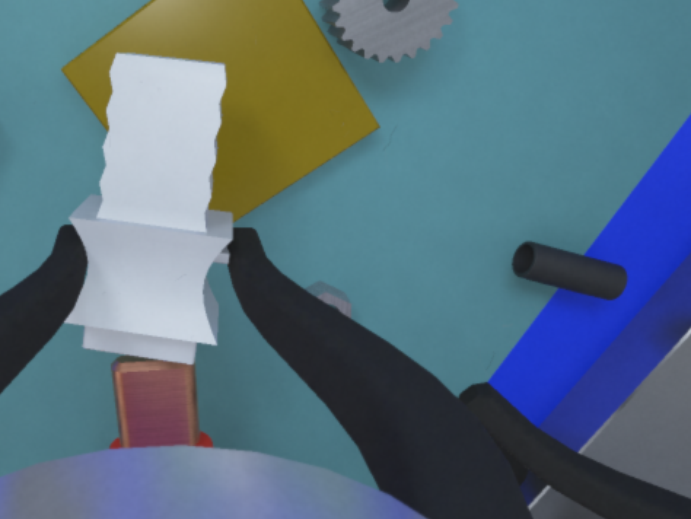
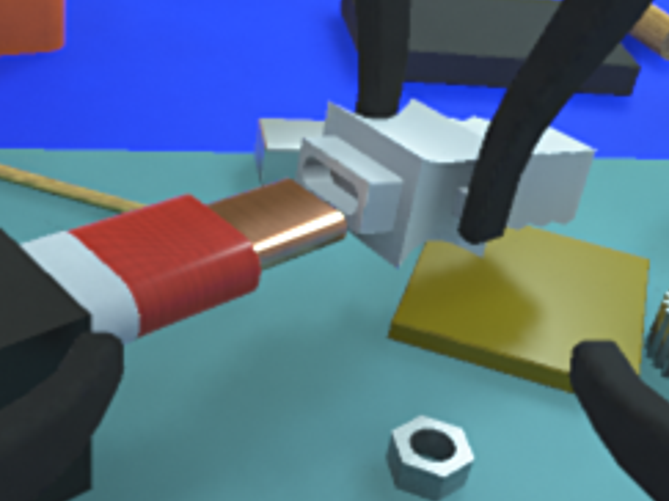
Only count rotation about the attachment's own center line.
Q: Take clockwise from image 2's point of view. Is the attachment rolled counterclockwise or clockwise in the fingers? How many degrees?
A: Counterclockwise, 6°

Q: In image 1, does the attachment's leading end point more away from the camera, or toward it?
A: Away

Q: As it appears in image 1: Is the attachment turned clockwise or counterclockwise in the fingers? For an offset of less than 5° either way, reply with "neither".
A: Clockwise

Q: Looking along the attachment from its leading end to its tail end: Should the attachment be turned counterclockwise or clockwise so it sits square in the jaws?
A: Clockwise

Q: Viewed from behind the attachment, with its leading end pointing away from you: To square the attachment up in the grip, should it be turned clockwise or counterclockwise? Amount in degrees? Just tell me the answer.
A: Counterclockwise, 6°
